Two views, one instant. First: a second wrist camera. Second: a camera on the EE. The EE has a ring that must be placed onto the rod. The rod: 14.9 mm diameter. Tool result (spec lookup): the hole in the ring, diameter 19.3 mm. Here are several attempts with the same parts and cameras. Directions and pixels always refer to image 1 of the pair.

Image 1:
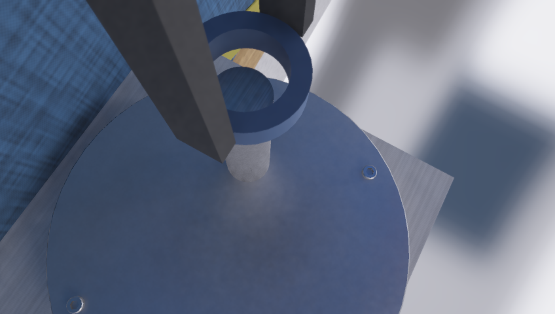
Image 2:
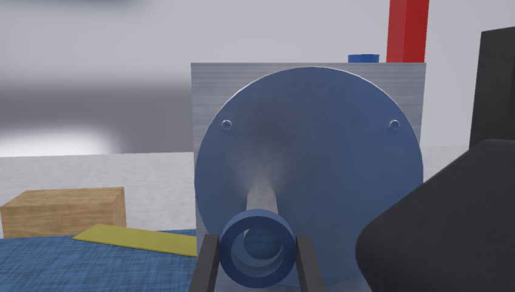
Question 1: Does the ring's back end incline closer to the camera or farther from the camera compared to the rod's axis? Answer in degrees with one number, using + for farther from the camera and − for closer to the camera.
0
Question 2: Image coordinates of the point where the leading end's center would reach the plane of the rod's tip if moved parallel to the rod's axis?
[246, 88]

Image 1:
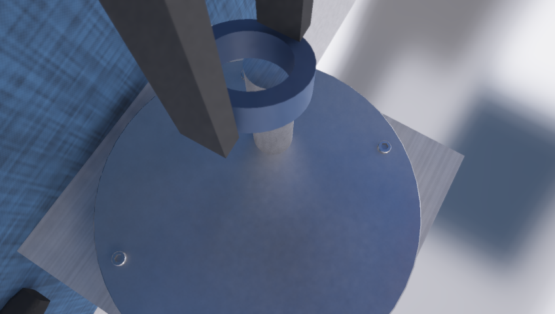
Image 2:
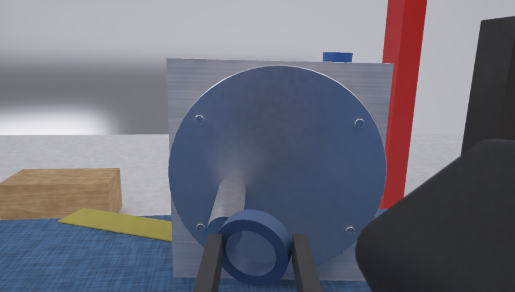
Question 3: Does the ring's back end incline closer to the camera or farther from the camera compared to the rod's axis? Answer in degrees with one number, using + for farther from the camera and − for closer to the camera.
18
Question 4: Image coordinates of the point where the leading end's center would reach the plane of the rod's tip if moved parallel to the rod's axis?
[252, 108]

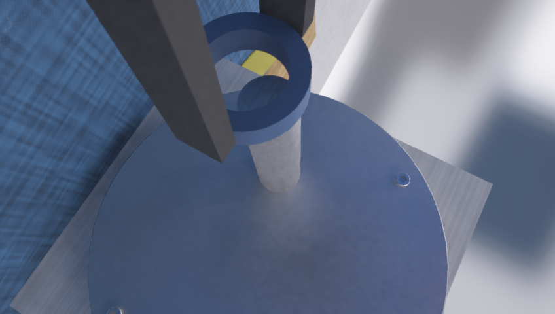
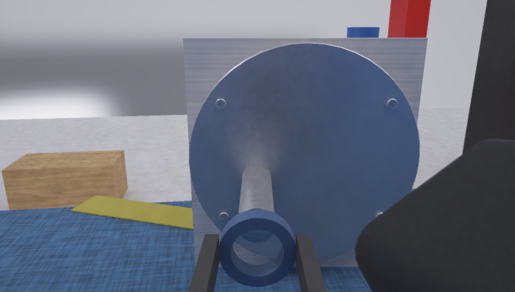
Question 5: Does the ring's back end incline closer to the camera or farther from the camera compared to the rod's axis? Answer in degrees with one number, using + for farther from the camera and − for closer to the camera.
-1
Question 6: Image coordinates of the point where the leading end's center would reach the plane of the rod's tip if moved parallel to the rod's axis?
[249, 95]
